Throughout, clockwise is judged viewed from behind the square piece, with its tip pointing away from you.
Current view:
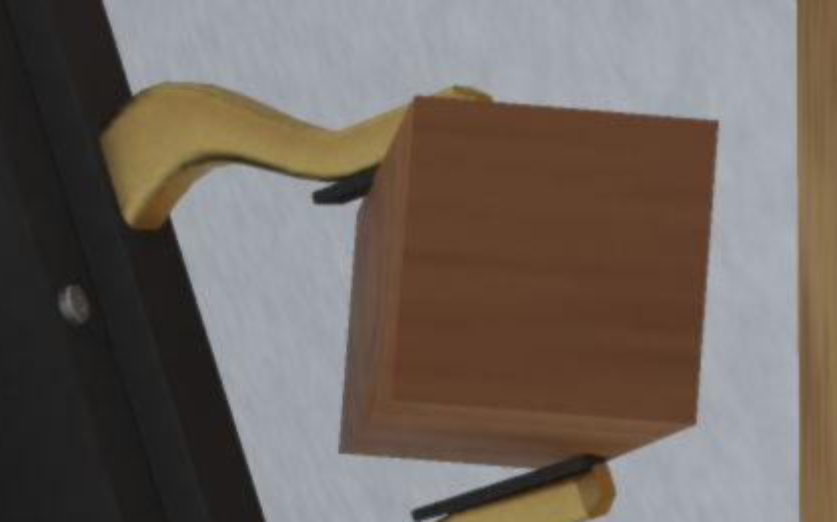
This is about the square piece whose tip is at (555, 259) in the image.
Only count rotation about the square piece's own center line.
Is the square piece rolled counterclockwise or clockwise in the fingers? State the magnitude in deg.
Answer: counterclockwise, 22°

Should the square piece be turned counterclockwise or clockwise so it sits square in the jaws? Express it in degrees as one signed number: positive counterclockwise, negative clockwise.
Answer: -22
